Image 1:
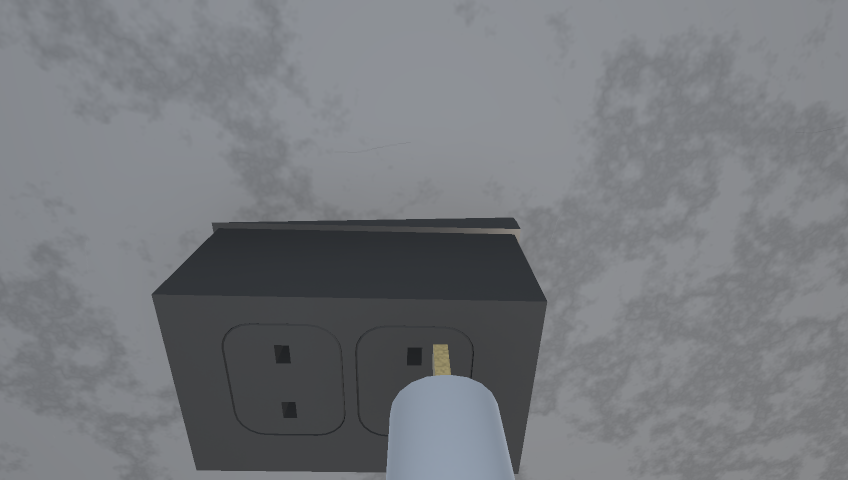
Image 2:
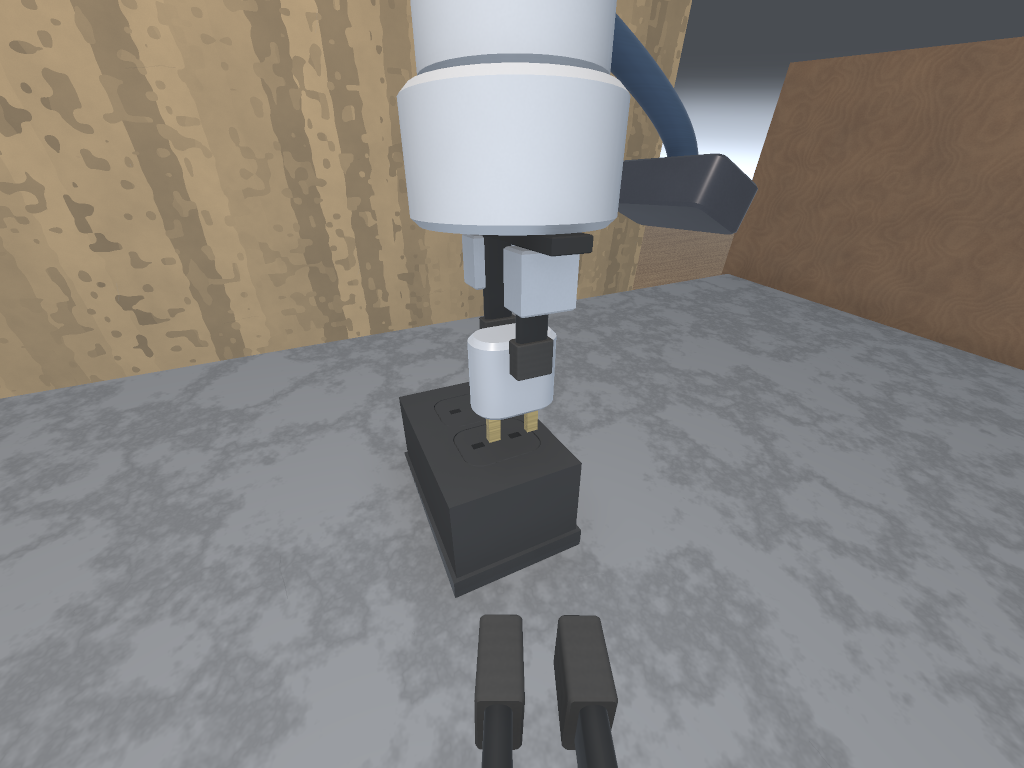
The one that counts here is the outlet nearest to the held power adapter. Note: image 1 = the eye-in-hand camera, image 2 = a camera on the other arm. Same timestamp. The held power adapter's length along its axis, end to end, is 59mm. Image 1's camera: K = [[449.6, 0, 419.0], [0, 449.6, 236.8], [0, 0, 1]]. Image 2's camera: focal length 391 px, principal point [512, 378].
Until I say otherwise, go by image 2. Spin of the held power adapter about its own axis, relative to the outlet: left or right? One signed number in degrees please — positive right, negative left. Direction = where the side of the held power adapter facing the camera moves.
0
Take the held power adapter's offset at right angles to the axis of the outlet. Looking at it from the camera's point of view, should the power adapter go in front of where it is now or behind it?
behind
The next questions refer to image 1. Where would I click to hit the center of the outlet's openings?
[413, 385]
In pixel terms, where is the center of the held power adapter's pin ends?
[438, 383]
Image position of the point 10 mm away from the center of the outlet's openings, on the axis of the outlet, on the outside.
[413, 409]
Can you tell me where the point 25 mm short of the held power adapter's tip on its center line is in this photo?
[443, 456]
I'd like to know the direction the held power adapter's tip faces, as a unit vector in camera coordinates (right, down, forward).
[-0.01, -0.41, 0.91]
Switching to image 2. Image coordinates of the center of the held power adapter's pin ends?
[512, 434]
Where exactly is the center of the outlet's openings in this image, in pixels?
[496, 440]
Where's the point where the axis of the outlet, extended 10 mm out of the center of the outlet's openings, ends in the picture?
[496, 425]
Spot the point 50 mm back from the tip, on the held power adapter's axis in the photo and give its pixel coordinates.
[512, 348]
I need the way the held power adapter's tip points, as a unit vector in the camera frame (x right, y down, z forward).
[0.00, 0.89, 0.45]
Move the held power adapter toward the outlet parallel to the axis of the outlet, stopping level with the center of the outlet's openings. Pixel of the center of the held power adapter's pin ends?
[512, 443]
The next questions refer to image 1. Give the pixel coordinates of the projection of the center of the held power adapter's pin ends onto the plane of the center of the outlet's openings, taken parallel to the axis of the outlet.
[437, 368]
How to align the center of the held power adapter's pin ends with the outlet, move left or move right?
Left
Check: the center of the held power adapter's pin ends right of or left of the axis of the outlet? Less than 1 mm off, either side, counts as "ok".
Right
